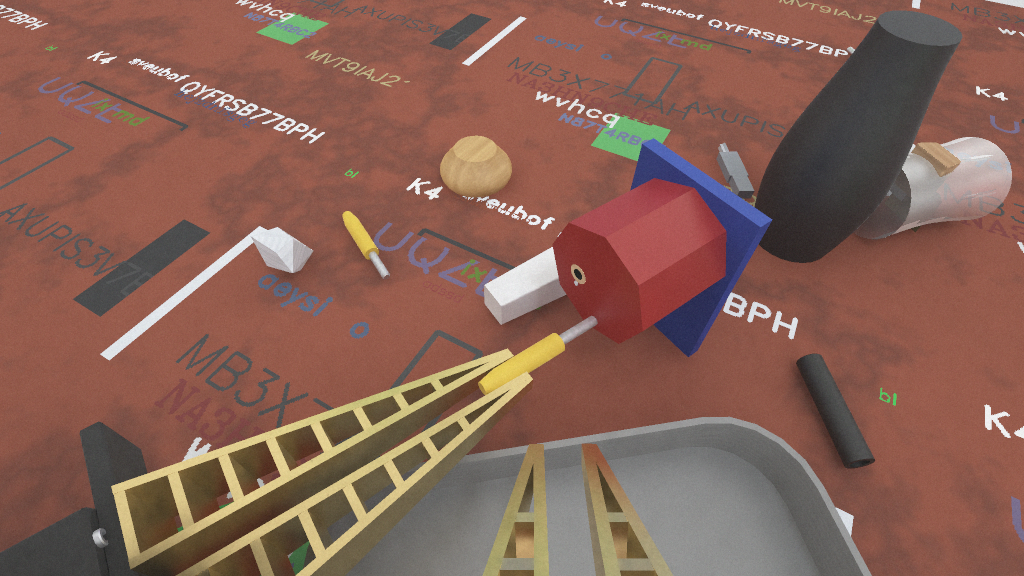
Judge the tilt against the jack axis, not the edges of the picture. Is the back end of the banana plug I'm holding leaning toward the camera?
Yes.
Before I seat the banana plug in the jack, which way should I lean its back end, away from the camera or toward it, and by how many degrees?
Away from the camera, by 2 degrees.
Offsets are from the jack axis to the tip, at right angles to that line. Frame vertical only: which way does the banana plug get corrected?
Toward the top
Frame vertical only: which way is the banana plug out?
Toward the bottom
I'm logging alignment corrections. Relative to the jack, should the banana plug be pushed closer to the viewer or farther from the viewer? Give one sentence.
It should be pushed closer to the viewer.
